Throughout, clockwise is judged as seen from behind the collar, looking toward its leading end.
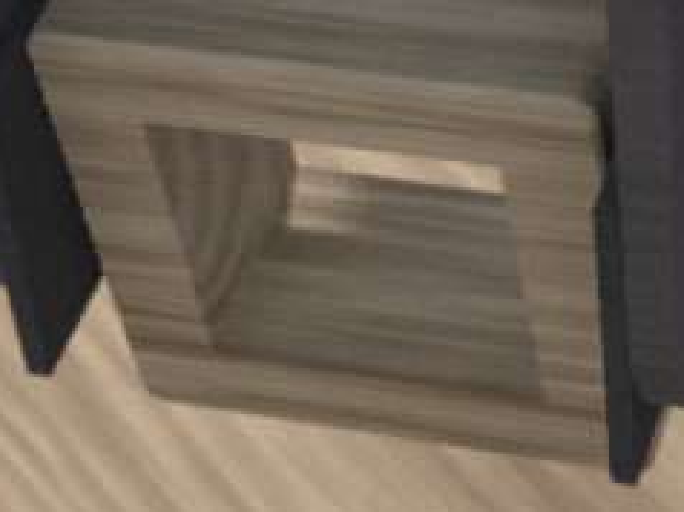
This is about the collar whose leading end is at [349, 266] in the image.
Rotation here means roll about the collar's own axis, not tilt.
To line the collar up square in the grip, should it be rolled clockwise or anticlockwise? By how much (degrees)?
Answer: anticlockwise, 2.8°
